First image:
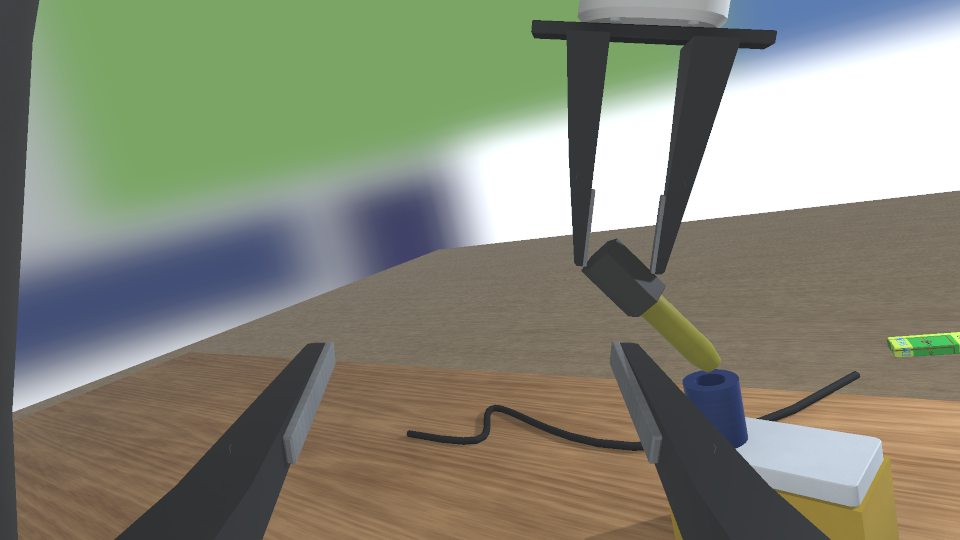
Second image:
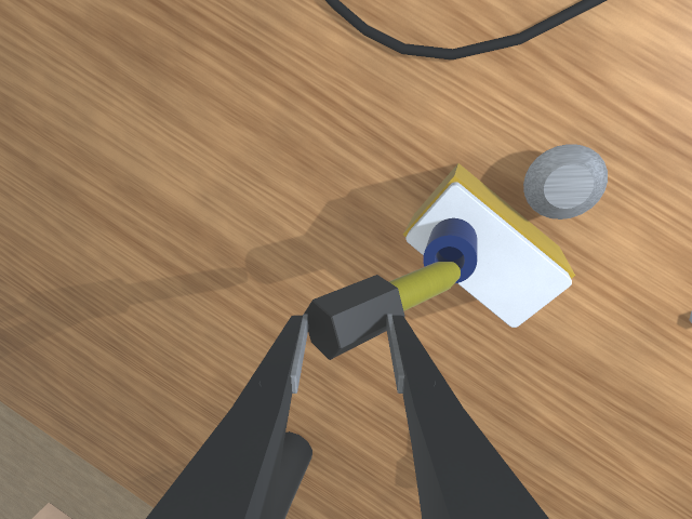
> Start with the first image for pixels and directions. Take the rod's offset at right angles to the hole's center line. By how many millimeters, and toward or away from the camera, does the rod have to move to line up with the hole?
2.0 mm away from the camera.
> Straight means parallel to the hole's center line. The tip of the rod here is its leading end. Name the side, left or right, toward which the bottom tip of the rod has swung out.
right
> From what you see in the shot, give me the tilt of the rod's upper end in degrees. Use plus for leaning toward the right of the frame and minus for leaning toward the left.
-33°
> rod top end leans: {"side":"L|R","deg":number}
{"side":"L","deg":33}
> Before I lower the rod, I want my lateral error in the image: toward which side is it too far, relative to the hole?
The right.
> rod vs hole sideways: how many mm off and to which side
2.5 mm, right
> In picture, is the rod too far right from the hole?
Yes
